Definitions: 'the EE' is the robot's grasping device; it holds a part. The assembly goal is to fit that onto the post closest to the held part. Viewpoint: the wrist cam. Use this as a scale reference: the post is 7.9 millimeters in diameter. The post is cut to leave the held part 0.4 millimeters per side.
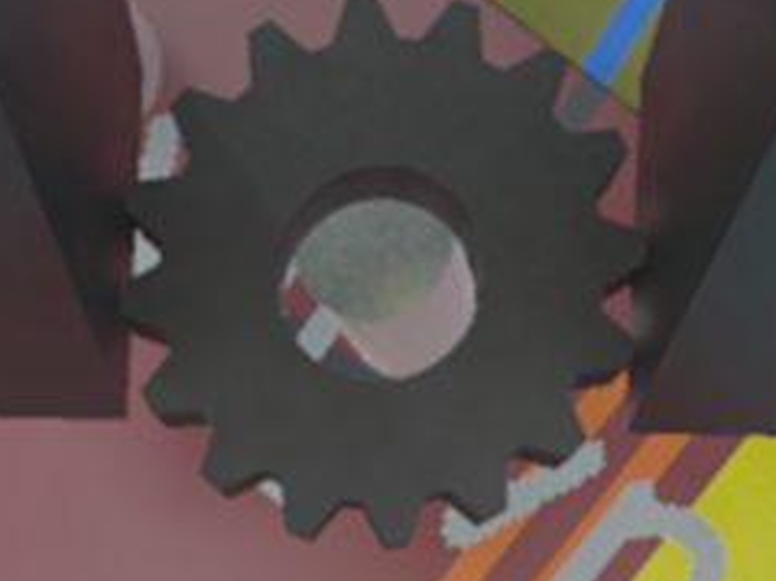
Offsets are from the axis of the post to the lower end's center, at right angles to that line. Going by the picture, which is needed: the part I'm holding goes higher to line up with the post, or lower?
higher
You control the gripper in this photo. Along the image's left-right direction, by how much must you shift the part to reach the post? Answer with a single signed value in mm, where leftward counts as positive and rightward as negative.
+1.0 mm
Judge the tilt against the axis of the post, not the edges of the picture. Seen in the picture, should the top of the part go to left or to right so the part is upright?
left
